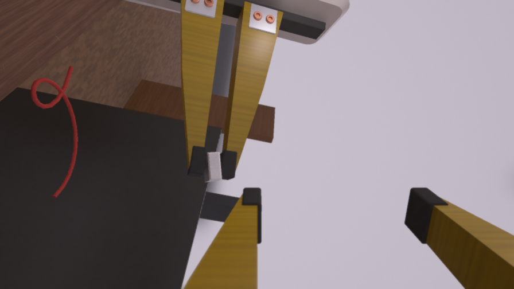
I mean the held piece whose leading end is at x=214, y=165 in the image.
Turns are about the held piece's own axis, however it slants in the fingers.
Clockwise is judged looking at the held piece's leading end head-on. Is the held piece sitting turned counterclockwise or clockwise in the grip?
Counterclockwise
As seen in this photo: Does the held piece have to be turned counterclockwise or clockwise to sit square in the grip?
Clockwise
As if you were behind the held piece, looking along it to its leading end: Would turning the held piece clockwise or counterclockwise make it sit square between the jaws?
Counterclockwise
